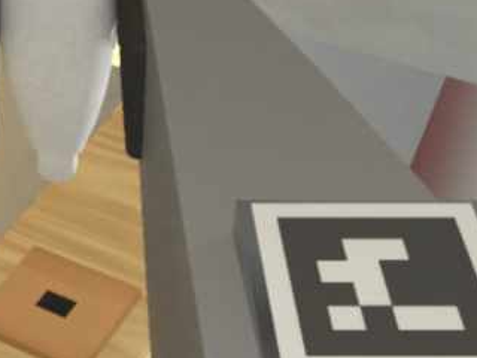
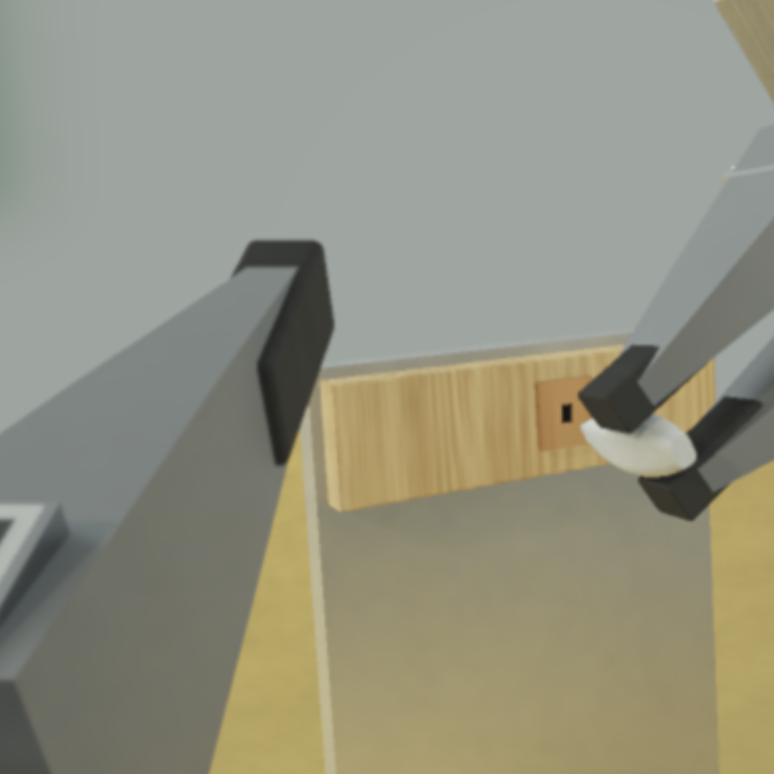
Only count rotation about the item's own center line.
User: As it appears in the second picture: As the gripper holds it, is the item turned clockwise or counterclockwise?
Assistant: clockwise
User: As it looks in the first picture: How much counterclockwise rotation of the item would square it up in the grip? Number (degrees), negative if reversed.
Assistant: 10.9
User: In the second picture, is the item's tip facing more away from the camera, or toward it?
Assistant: away
